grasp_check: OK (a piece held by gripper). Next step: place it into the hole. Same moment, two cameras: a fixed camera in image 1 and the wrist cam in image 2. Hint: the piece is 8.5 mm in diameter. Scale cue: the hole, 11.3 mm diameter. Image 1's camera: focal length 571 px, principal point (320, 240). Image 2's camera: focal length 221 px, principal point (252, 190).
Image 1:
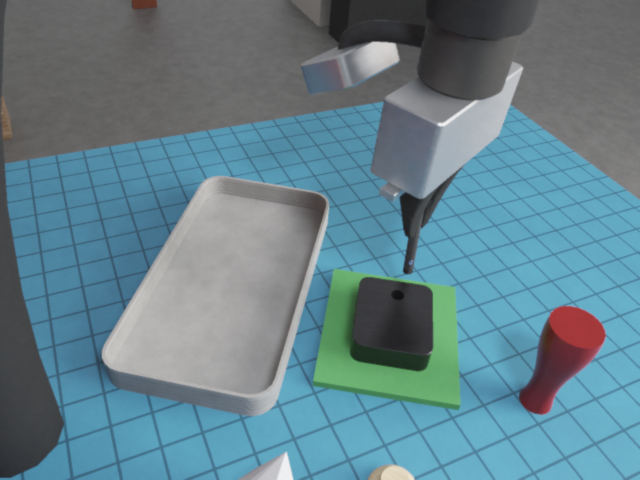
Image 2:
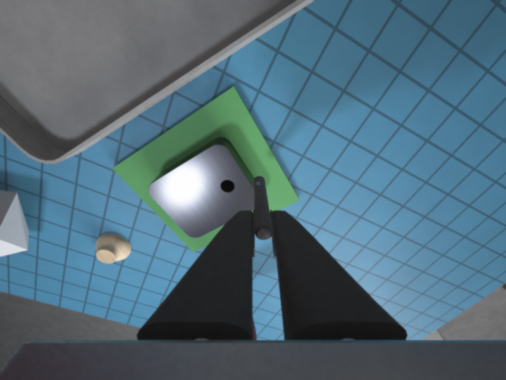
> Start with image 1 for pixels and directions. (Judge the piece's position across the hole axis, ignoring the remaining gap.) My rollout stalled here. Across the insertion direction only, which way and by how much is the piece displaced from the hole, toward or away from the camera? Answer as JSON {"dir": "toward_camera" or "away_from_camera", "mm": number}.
{"dir": "away_from_camera", "mm": 25.2}
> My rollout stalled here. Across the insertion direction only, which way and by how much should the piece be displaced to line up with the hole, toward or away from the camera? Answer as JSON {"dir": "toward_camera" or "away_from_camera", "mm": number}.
{"dir": "toward_camera", "mm": 25.2}
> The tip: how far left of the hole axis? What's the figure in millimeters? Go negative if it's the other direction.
-3.7
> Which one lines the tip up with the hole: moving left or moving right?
Left
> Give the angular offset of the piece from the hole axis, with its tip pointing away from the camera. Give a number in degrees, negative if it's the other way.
-1
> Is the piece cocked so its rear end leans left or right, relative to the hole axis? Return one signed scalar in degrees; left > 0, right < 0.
3
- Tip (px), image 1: (407, 272)
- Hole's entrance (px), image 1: (397, 295)
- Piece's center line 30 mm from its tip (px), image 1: (412, 245)
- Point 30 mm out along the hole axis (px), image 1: (403, 269)
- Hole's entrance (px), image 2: (227, 186)
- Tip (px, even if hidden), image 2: (259, 180)
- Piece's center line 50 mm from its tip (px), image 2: (262, 215)
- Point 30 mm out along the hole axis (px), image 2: (223, 206)
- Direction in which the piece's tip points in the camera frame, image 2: [-0.01, -0.42, 0.91]
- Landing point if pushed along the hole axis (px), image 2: (259, 178)
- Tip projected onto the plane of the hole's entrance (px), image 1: (406, 275)
